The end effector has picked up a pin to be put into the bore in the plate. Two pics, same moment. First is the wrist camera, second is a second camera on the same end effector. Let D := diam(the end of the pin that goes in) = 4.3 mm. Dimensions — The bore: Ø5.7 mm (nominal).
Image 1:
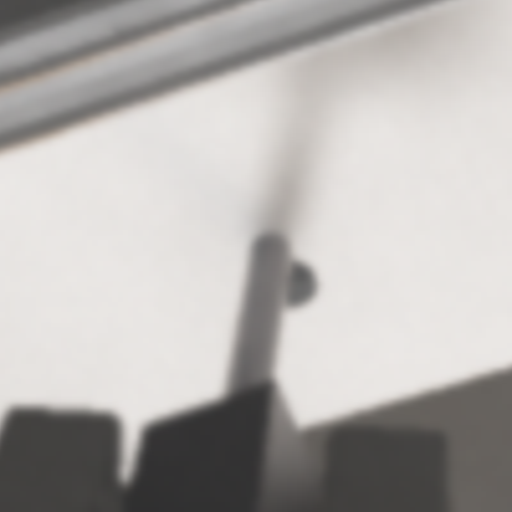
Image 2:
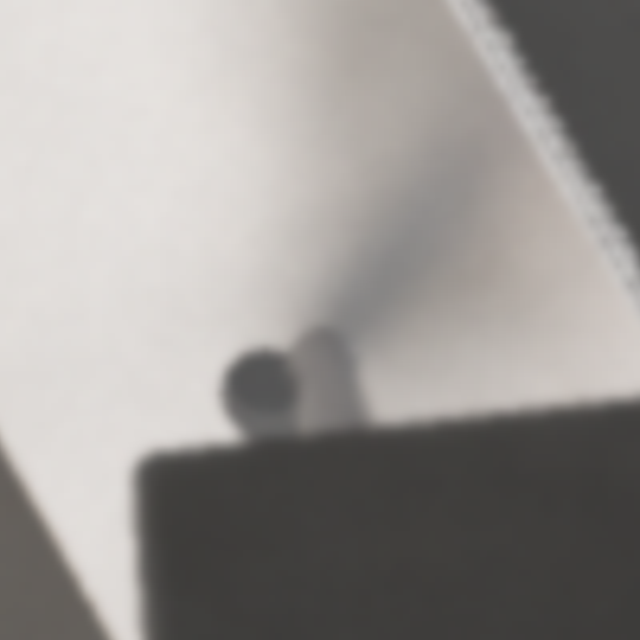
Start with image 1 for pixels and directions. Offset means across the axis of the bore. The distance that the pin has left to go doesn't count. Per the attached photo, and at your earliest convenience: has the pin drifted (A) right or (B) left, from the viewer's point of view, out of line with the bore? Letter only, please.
B

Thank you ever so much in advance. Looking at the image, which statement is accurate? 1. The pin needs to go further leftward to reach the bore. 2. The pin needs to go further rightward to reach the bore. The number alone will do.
2

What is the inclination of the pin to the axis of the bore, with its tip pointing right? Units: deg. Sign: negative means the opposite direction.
-1

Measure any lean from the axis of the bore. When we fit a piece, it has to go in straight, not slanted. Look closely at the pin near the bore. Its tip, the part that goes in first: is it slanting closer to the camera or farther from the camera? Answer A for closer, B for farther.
B

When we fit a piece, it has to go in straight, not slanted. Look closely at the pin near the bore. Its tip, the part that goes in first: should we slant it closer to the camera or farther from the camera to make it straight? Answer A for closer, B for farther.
A

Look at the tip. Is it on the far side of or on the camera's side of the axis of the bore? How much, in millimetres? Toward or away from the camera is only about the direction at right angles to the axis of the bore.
camera's side, 3.2 mm

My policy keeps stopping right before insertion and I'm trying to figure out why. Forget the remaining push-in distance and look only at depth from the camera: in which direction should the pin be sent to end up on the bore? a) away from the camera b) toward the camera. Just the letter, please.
a
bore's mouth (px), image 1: [289, 283]
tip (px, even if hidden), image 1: [271, 251]
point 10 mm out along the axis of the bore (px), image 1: [279, 334]
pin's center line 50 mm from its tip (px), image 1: [230, 499]
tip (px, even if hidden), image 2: [320, 359]
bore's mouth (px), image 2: [266, 394]
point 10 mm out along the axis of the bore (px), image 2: [260, 446]
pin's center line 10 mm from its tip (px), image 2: [336, 414]
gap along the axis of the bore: 0.3 mm
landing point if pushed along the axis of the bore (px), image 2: [320, 358]
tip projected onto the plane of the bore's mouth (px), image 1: [271, 249]

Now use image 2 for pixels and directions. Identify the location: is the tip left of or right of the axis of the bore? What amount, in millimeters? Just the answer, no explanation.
right, 3.1 mm

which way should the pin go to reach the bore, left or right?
left

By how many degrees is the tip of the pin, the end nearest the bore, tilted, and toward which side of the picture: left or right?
6° to the left

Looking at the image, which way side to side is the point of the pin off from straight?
Left

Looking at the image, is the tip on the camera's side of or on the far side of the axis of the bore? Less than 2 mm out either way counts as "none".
camera's side

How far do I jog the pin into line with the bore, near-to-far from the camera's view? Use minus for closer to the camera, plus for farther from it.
+2.5 mm
